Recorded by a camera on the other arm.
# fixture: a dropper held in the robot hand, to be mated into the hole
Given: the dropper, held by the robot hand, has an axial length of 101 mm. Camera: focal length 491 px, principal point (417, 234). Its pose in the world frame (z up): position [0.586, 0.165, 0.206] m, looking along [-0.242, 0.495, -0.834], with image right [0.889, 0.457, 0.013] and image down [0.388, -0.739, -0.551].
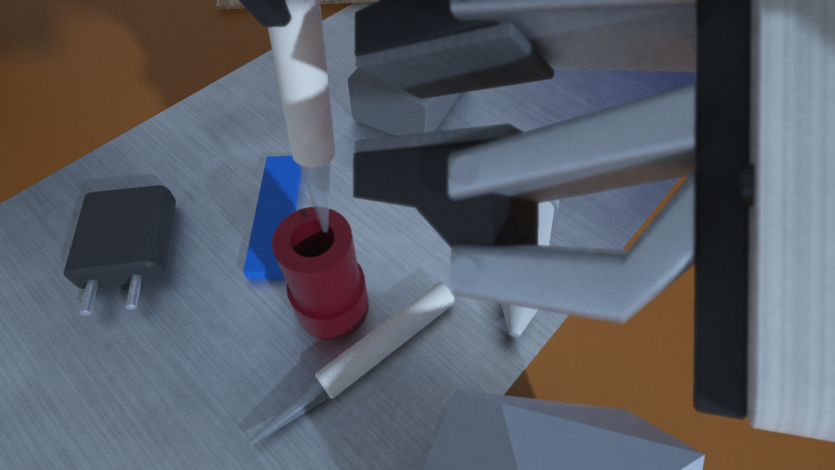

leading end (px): (325, 230)
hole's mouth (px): (312, 238)
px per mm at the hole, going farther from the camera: 2.3
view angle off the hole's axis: 35 degrees
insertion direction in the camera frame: [-0.01, 0.55, 0.83]
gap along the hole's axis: 8.9 mm
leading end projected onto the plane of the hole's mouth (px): (328, 244)

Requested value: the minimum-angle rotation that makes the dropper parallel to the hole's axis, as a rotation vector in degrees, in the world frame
[7, 1, 0]

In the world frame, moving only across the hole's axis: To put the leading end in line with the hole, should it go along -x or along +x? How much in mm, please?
-x, 6.5 mm

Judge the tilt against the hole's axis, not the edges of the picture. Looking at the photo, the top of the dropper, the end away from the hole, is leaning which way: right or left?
right

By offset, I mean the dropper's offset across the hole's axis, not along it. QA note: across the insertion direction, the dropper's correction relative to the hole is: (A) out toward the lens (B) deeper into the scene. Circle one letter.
B

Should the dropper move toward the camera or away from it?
away

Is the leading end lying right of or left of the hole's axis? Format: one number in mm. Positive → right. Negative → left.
5.0

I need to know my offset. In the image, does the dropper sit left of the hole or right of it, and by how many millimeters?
Right of it, 5.0 mm

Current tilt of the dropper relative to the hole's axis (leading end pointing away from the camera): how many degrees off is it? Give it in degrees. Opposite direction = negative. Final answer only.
-5

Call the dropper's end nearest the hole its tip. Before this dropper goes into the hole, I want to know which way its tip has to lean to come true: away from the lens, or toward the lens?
Away from the lens

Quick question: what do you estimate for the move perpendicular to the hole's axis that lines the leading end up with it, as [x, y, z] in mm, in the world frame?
[-6.5, -0.7, 0.0]

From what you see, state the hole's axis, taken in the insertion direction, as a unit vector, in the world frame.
[0.00, 0.00, -1.00]
